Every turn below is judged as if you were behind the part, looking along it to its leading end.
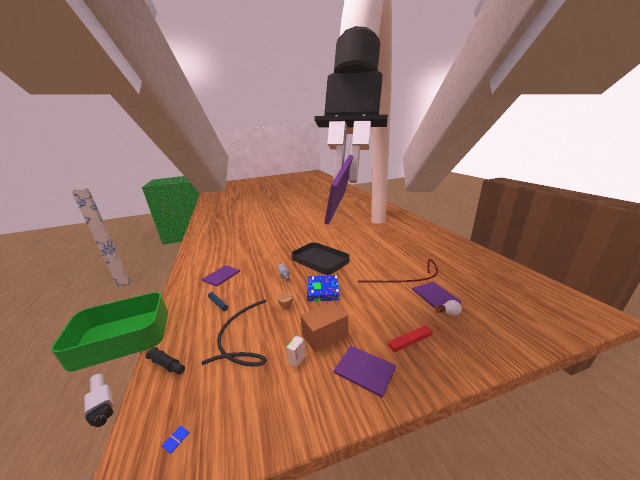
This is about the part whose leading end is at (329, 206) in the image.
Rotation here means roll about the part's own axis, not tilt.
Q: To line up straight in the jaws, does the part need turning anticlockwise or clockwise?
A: Clockwise

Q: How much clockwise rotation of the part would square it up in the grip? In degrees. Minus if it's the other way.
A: 12
